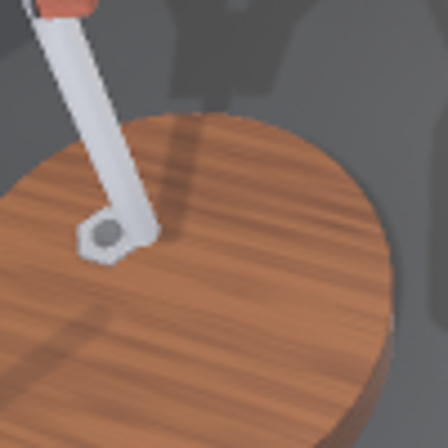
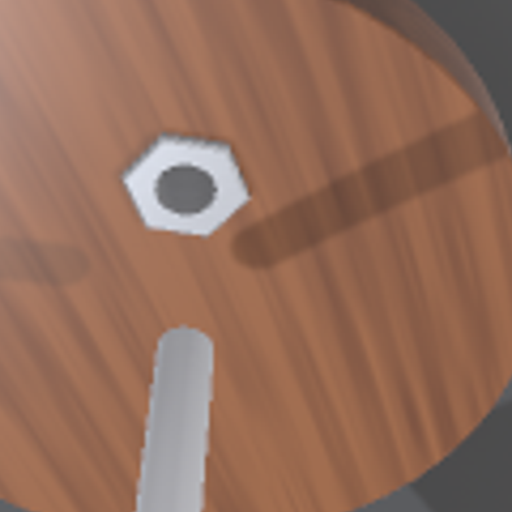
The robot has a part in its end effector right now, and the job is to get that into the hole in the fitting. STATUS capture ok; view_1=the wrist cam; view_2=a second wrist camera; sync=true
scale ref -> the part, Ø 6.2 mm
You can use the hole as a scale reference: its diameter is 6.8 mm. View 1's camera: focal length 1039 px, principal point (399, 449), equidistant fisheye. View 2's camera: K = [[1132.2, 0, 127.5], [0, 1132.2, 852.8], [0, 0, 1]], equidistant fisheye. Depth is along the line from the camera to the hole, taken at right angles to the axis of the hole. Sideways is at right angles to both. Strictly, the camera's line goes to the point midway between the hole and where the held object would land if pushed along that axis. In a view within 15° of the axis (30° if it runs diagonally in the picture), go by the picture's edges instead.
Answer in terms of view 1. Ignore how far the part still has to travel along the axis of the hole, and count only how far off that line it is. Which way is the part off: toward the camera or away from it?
Toward the camera, 12.3 mm.

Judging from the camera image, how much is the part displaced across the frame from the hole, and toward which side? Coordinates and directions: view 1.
6.3 mm toward the right

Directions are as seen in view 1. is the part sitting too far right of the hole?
yes
